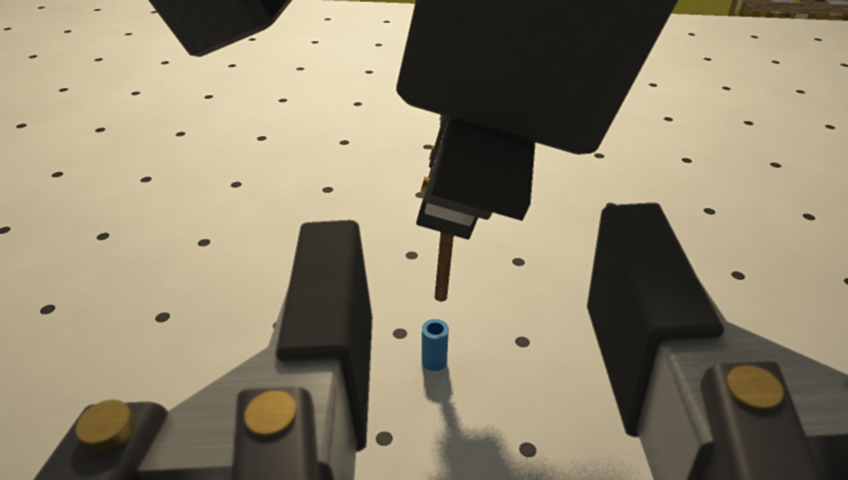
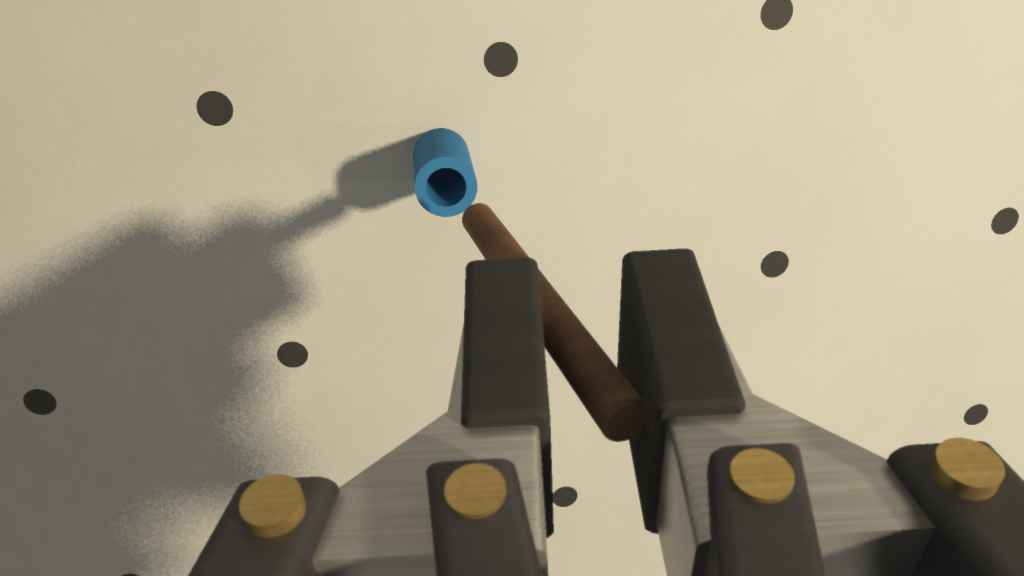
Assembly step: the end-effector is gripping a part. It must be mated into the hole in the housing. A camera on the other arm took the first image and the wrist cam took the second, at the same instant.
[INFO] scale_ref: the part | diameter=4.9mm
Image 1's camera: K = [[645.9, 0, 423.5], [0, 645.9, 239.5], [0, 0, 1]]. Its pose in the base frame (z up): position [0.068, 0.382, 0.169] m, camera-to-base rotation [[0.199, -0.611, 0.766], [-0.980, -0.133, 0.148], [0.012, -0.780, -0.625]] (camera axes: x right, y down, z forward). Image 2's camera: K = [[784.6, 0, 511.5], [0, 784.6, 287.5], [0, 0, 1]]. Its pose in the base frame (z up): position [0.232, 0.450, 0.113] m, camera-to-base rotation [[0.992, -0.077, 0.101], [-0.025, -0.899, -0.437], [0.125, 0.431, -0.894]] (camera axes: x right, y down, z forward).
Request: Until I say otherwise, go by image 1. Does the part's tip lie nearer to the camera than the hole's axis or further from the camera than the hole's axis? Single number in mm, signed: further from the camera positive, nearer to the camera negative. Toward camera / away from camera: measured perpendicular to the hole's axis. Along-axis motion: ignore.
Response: 3.8

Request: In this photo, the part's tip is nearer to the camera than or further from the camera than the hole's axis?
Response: further

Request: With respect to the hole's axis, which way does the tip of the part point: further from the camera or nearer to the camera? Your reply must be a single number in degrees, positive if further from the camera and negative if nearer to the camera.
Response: -10

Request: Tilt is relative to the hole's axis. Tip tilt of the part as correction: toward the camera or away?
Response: As correction, the tip should be tilted 10° away from the camera.

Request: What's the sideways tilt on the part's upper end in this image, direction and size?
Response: Right, 3°

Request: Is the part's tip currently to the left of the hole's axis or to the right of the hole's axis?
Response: right

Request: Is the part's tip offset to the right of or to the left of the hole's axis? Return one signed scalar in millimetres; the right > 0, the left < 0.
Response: 1.6
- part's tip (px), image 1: (440, 298)
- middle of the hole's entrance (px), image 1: (435, 328)
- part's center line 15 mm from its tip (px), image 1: (444, 264)
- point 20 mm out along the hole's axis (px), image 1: (436, 289)
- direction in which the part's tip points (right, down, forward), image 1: [-0.07, 0.87, 0.48]
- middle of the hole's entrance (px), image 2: (446, 187)
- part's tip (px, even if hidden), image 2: (476, 217)
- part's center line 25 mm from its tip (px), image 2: (529, 289)
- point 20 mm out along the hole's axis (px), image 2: (453, 232)
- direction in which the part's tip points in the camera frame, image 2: [-0.30, -0.43, 0.85]
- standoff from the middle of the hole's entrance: 12.1 mm
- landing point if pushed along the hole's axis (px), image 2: (470, 191)
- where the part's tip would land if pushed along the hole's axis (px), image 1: (439, 321)

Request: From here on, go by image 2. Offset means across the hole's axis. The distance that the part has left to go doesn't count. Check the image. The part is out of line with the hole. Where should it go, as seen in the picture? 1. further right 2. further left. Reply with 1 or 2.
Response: 2

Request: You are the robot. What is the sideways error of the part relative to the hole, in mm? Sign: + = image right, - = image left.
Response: +3.8 mm
